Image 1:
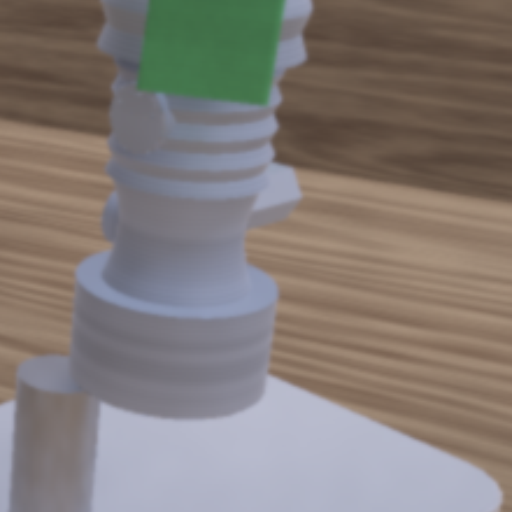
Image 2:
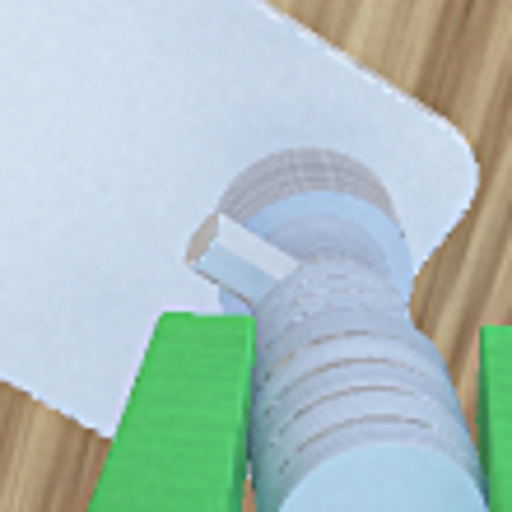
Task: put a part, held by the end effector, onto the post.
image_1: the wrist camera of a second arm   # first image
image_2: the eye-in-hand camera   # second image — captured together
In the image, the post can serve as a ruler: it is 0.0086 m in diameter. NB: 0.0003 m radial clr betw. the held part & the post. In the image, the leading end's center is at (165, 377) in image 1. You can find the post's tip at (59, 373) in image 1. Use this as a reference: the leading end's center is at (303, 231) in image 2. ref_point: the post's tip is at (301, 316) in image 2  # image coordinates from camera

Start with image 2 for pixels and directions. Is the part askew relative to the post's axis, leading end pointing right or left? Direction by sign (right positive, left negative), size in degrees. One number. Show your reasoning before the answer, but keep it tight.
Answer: Leading end at (303, 231)
30 mm back along its center line: (343, 389)
If it were straight, that would be at (349, 388)
The difference has a component of 6.4 px left
At about 11.47 px/mm, that's 6.4 / 11.47 = 0.6 mm
Its rear end leans asin(0.6 / 30) = 1° that way, so its leading end points right
Answer: 1

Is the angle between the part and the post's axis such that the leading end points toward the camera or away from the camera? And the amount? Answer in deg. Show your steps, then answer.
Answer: Leading end at (303, 231)
30 mm back along its center line: (343, 389)
If it were straight, that would be at (349, 388)
The difference has a component of 1.5 px toward the camera
At about 9.89 px/mm, that's 1.5 / 9.89 = 0.2 mm
Its rear end leans asin(0.2 / 30) = 0° that way
Answer: 0°

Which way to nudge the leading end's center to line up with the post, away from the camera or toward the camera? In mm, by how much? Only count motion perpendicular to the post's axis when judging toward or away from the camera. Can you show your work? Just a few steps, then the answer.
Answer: Image 2: leading end at (303, 231), post at (301, 316)
Image 1: leading end at (165, 377), post at (59, 373)
Let g be the gap along the axis, d the offset away from image 2's camera, and s the offset to the right in image 2
s ≈ 2.6 mm
In image 2 it looks -8.1 mm out along the axis: 0.51 g + 0.86 d - 0.01 s = -8.1
In image 1 it looks 0.5 mm out along the axis: 0.9 g - 0.05 d - 0.43 s = 0.5
Solving: g = 1.2 mm, d = -10.1 mm
Answer: Away, 10.1 mm
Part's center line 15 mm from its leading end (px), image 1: (180, 233)
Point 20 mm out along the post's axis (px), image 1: (73, 185)
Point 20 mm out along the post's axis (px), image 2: (330, 422)
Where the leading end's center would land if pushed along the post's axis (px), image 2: (302, 226)
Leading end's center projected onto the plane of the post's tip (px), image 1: (164, 388)

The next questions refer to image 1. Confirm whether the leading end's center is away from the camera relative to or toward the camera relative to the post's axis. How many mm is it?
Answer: Toward, 0.9 mm

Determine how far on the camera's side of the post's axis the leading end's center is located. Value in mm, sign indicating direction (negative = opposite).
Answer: 0.9
